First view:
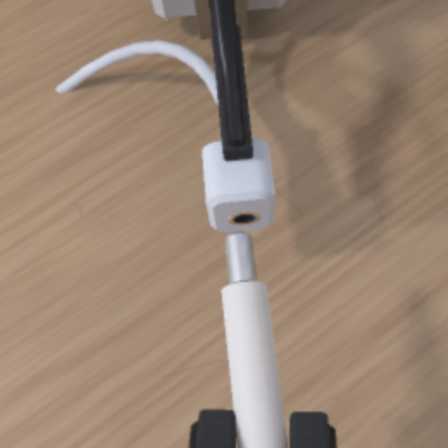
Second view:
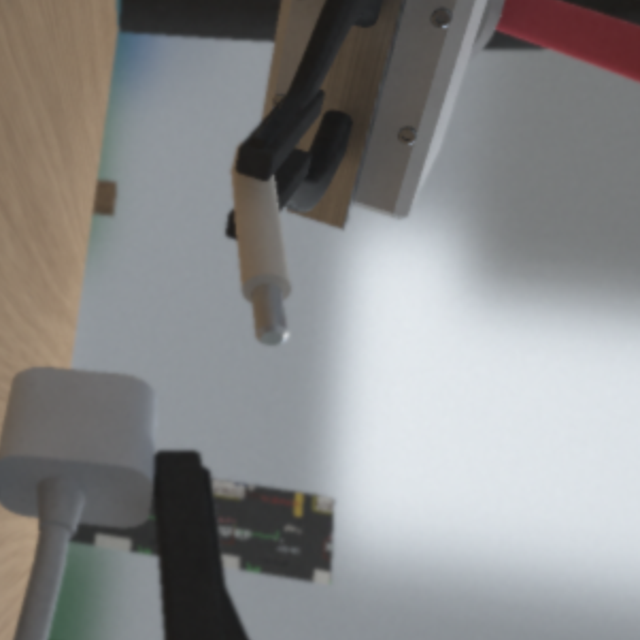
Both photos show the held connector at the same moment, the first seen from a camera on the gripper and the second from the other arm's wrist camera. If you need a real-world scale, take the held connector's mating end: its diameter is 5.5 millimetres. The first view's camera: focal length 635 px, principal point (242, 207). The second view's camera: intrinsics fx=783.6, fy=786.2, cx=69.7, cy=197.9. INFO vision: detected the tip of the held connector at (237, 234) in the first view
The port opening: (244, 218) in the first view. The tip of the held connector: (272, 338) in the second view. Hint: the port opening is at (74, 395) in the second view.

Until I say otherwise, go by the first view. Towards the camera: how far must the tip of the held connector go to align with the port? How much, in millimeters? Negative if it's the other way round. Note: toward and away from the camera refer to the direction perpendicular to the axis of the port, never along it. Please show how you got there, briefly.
The first view: leading end at (237, 234), port at (244, 218)
The second view: leading end at (272, 338), port at (74, 395)
Let g be the gap along the axis, d the offset away from the first view's camera, and s the offset to the right in the first view
s ≈ -1.8 mm
In the first view it looks 3.0 mm out along the axis: 0.92 g + 0.39 d = 3.0
In the second view it looks 32.1 mm across the axis (right is positive): -1.0 d - 0.07 s = 32.1
Solving: g = 16.8 mm, d = -32.0 mm
So: -32.0

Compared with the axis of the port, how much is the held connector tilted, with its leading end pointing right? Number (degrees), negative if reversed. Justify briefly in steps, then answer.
Leading end at (237, 234)
30 mm back along its center line: (256, 389)
If it were straight, that would be at (252, 389)
The difference has a component of 3.3 px right
At about 5.53 px/mm, that's 3.3 / 5.53 = 0.6 mm
Its tail end leans asin(0.6 / 30) = 1° that way, so its leading end points left
So: -1

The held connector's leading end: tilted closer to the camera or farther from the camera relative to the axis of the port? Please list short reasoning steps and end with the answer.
Leading end at (237, 234)
30 mm back along its center line: (256, 389)
If it were straight, that would be at (252, 389)
The difference has a component of 0.6 px farther from the camera
At about 0.81 px/mm, that's 0.6 / 0.81 = 0.7 mm
Its tail end leans asin(0.7 / 30) = 1° that way, so its leading end points closer to the camera
So: Closer

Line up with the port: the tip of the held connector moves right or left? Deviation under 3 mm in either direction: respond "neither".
neither
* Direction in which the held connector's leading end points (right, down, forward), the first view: [-0.11, -0.92, 0.38]
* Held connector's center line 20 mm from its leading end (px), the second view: (261, 254)
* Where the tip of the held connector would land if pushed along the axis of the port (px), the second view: (280, 424)
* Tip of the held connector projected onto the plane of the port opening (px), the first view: (230, 160)
